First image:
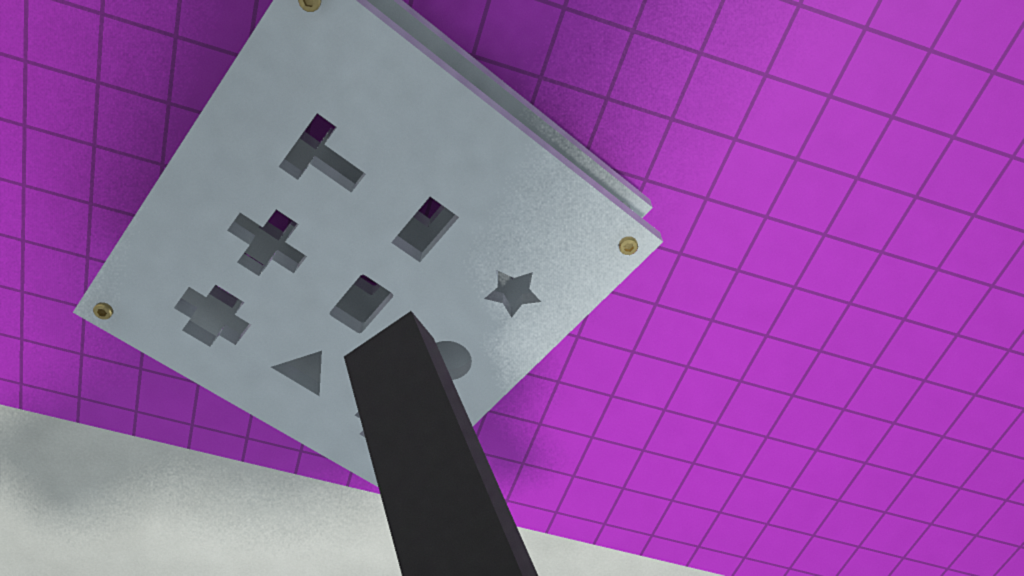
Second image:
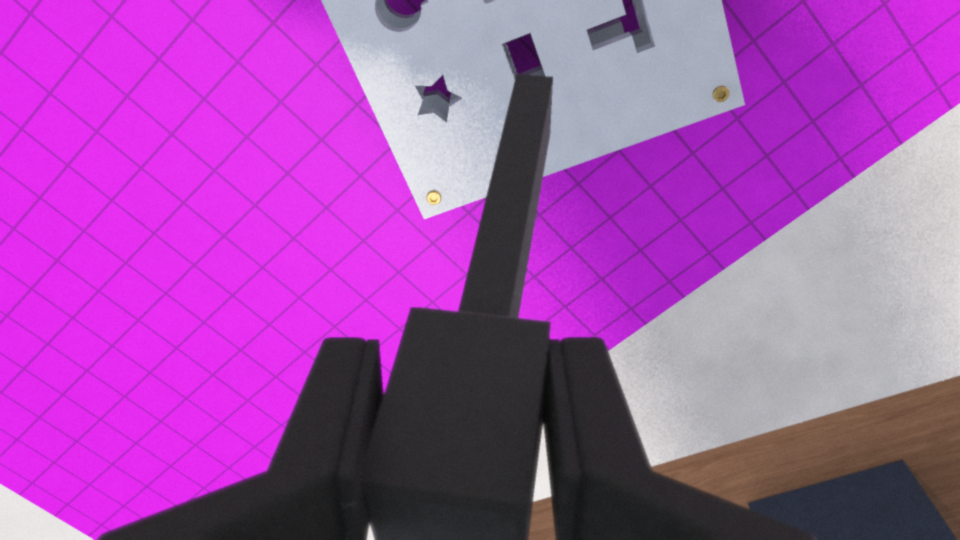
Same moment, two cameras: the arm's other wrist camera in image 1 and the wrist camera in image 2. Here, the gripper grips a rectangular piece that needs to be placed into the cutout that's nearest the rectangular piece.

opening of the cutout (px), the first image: (424, 230)
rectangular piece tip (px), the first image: (389, 347)
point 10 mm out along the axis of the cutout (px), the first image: (419, 251)
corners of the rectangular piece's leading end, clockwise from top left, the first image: (343, 356), (411, 310), (433, 338), (368, 382)
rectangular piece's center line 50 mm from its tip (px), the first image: (462, 554)
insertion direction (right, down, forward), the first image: [0.01, -0.51, 0.86]
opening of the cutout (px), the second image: (525, 65)
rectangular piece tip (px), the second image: (533, 105)
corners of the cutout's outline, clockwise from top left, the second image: (501, 44), (530, 32), (548, 85), (520, 96)
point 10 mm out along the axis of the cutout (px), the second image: (527, 75)
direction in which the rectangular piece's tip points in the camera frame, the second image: [0.16, -0.71, 0.68]
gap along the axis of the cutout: 43.6 mm
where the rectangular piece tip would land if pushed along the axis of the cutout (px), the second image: (524, 56)
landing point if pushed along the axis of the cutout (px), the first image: (416, 235)

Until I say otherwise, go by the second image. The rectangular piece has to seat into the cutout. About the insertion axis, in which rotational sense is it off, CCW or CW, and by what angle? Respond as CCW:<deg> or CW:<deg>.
CW:21

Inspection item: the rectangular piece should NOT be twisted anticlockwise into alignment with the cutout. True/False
False

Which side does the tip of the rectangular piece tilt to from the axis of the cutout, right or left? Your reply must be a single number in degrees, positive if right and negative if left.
9

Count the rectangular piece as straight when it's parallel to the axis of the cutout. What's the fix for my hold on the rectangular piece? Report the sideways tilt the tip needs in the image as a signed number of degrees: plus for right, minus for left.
-9°

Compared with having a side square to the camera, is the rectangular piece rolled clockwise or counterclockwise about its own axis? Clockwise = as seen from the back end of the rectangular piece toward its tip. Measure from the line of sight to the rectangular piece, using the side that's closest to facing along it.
counterclockwise

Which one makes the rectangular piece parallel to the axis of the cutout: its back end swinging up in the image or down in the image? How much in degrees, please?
up, 17°

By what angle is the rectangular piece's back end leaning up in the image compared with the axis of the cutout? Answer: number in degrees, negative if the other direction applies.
-17

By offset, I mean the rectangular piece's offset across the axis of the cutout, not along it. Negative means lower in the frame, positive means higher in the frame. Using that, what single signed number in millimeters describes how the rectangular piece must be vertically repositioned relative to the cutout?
-2.4 mm

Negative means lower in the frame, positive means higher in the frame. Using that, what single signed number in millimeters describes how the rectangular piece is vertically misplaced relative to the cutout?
+2.4 mm

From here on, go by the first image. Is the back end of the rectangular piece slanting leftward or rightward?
It slants rightward.

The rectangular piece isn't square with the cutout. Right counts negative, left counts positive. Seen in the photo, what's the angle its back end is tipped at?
-18°
